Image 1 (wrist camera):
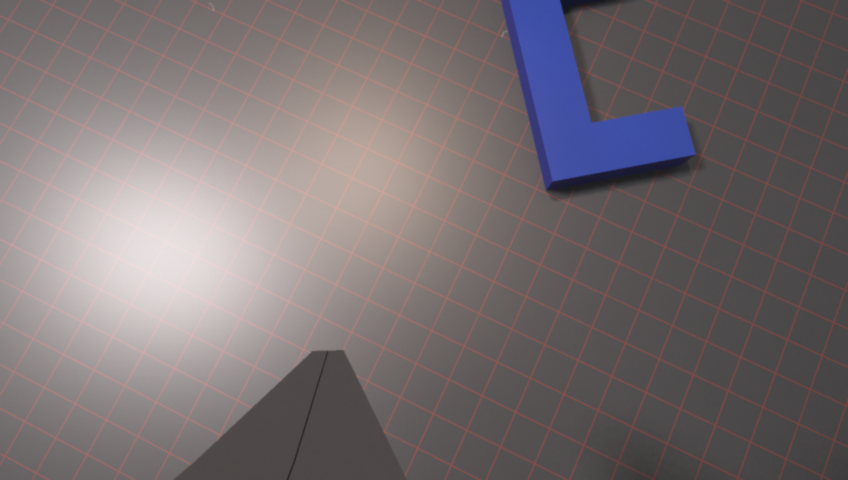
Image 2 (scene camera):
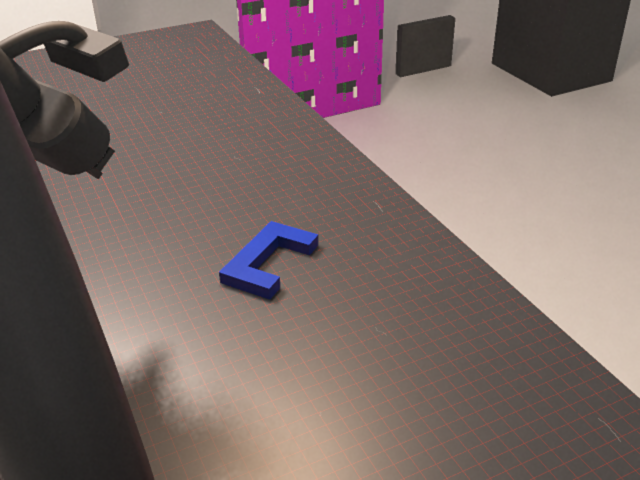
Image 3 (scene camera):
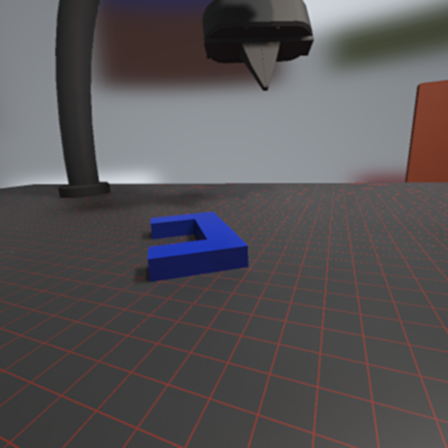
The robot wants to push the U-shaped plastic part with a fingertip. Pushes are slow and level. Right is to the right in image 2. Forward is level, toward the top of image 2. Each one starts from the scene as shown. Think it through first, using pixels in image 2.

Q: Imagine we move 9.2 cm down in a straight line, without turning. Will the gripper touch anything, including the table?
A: Path of the gripper's tip: (99, 176) to (117, 261)
Height above the table: 12.8 cm to 3.6 cm
Nothing is in the way.
Answer: No.

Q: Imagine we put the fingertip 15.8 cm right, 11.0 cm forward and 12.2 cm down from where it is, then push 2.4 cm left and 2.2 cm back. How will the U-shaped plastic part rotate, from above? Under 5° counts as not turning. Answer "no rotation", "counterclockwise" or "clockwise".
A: Center of mass: (265, 256)
Path: (292, 220) to (269, 232)
Looking along the push, its line passes 3.0 cm right of the center of mass.
Pushing on the right turns it counterclockwise.
Answer: counterclockwise

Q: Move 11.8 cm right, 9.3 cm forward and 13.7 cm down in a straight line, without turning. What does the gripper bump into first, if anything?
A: Path of the gripper's tip: (99, 176) to (254, 241)
Height above the table: 12.8 cm to -0.8 cm
After 18.9 cm, a finger hits the table at (243, 238).
Answer: The table

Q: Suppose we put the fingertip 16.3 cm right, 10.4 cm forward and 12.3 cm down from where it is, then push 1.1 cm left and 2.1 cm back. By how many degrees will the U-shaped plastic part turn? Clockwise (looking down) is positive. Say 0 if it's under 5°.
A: Center of mass: (265, 256)
Path: (296, 224) to (285, 236)
Looking along the push, its line passes 0.1 cm right of the center of mass.
That leaves almost no lever to turn it.
Answer: 0

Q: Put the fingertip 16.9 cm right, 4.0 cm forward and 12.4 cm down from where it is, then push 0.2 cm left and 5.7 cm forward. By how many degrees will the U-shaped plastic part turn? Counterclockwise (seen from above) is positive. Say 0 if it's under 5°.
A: Center of mass: (265, 256)
Path: (300, 260) to (299, 228)
Looking along the push, its line passes 3.6 cm right of the center of mass.
Pushing on the right turns it counterclockwise.
Answer: 29
